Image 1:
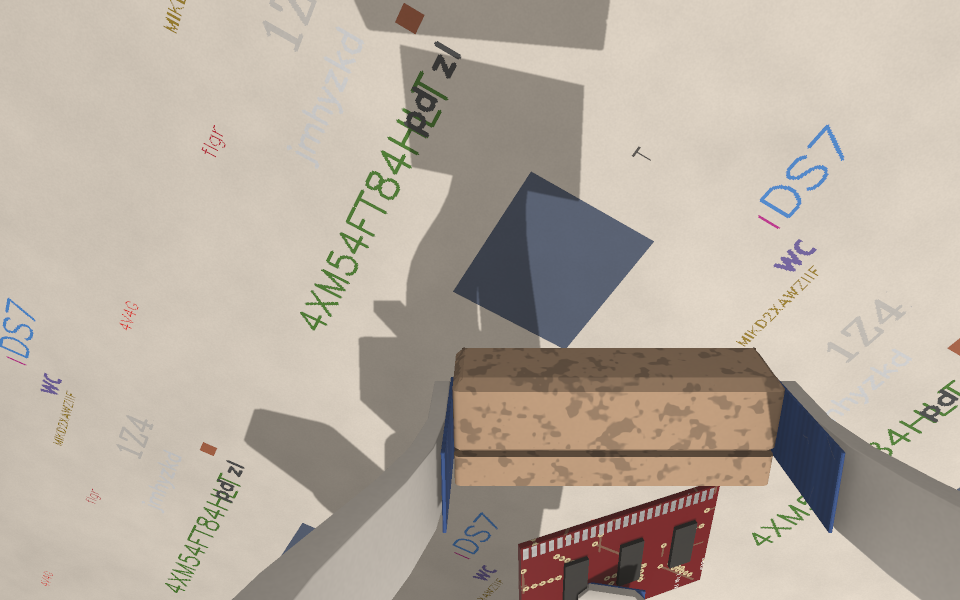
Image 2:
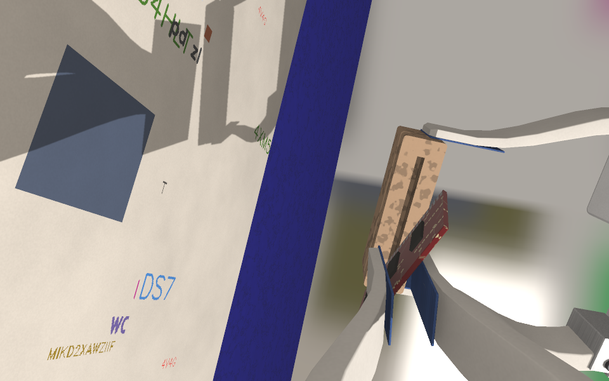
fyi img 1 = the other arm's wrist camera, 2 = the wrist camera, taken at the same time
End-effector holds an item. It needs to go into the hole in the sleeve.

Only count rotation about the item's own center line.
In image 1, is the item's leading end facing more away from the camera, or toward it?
toward
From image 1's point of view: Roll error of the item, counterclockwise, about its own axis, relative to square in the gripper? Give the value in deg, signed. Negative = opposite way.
+31
